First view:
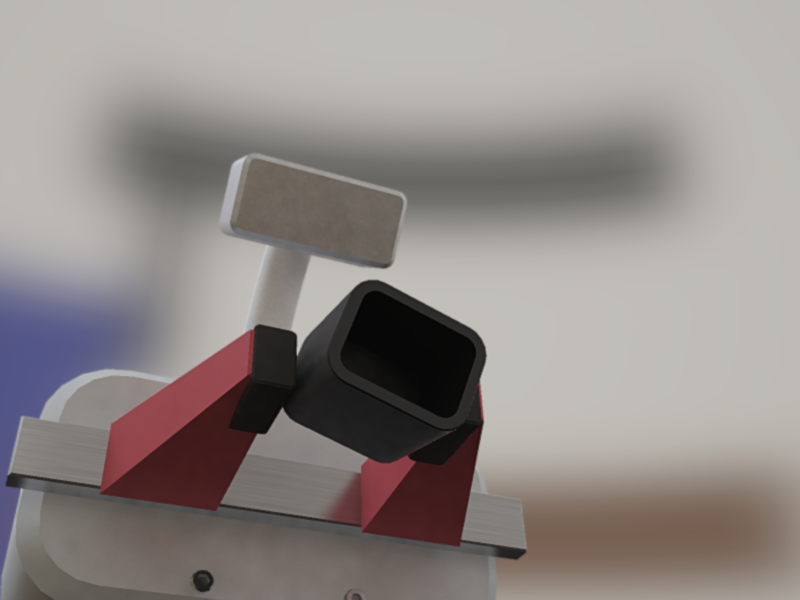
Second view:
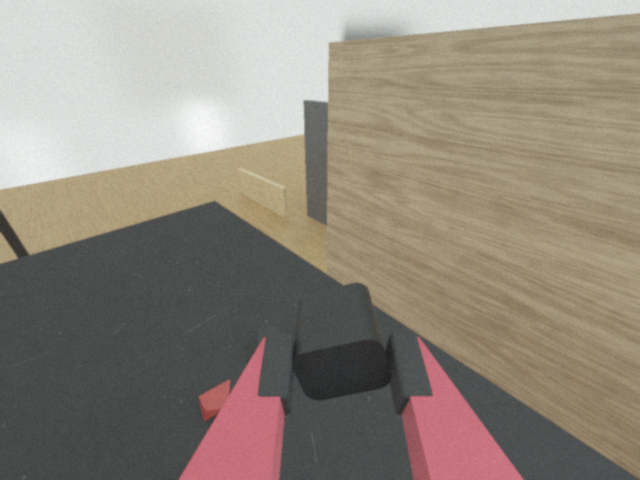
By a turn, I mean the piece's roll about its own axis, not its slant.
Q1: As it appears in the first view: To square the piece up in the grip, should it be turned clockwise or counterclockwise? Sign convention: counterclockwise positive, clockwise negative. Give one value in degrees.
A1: 16
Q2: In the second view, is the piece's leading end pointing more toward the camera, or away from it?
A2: Away
